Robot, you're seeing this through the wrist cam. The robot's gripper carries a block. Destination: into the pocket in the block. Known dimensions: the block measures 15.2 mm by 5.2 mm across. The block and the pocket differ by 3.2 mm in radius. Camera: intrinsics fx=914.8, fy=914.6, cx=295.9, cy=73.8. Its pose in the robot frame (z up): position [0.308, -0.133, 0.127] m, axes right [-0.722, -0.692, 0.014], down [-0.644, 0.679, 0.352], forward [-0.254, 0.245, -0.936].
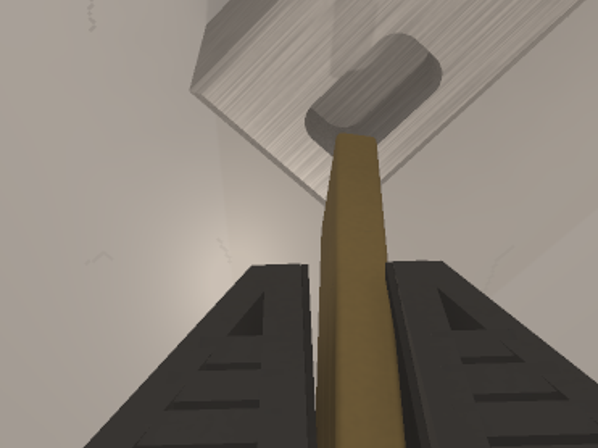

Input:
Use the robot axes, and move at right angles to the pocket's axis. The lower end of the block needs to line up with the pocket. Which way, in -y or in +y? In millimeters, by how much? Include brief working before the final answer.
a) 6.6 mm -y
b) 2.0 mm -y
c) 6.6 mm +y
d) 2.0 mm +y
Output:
Move right ≈ 5.6 mm, along [-0.57, -0.82, 0.00]
Move away from the camera ≈ -3.6 mm, along [-0.82, 0.57, 0.00]
y: 5.6 × -0.82 + -3.6 × 0.57 = -6.6 mm
Final answer: a

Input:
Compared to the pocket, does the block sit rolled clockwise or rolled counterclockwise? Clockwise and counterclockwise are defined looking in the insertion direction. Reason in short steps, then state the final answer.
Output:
Across its tip, its midline runs from (334, 182) to (362, 186)
Matched to the pocket, that would run from (338, 175) to (358, 193)
So it's rolled about 37° counterclockwise
Final answer: Counterclockwise

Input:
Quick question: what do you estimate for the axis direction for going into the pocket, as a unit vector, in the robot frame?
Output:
[0.00, 0.00, -1.00]

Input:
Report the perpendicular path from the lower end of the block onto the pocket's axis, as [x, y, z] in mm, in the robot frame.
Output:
[-0.3, -6.6, 0.0]

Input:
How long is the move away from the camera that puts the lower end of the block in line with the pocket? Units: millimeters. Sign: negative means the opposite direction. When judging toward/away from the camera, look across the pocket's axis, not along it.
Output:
-3.6

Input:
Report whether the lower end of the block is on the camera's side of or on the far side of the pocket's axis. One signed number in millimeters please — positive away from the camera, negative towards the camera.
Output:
3.6

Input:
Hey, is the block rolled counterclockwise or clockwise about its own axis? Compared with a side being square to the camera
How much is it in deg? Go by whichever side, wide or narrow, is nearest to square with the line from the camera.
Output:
Clockwise, 10 deg

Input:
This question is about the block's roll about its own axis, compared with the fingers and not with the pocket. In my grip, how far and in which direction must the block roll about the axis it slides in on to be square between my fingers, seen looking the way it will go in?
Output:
8° counterclockwise

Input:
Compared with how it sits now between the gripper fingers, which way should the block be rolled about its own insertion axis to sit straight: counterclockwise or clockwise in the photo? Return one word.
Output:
counterclockwise

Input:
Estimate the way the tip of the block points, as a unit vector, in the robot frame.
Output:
[-0.04, -0.04, -1.00]
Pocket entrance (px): (372, 99)
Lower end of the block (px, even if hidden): (348, 184)
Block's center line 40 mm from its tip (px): (353, 392)
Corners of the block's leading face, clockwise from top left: (342, 135), (370, 139), (354, 231), (327, 227)
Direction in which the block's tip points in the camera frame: [0.04, -0.35, 0.93]
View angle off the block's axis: 28 deg

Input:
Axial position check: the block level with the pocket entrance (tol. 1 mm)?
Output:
No
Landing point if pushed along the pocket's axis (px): (340, 127)
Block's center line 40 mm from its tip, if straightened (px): (378, 391)
